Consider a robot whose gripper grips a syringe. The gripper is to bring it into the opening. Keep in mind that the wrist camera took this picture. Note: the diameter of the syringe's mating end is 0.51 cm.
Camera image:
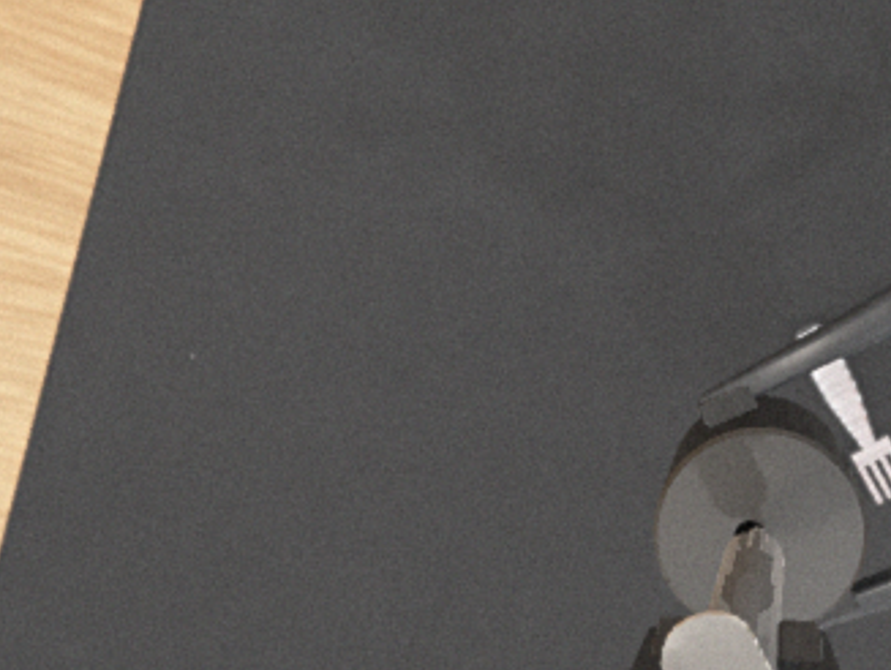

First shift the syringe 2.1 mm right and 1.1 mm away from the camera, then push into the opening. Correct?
No. That move goes the wrong way. Swing the syringe's tail end 3.5° right, pivoting on its tip. Shift the syringe 2.1 mm left and 1.1 mm away from the camera. Then guide it straight in.

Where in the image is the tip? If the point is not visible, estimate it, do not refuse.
[758, 535]

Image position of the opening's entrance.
[749, 535]

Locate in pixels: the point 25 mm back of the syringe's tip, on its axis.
[751, 571]

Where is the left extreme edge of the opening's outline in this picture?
[734, 535]

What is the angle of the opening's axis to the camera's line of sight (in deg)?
18.2

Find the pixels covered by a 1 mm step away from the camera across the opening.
4.0

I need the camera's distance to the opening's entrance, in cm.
22.1 cm

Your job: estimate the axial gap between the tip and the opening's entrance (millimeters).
3.3

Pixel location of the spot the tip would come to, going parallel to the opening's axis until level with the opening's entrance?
[758, 530]

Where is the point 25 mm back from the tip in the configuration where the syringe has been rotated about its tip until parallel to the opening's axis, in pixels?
[759, 573]
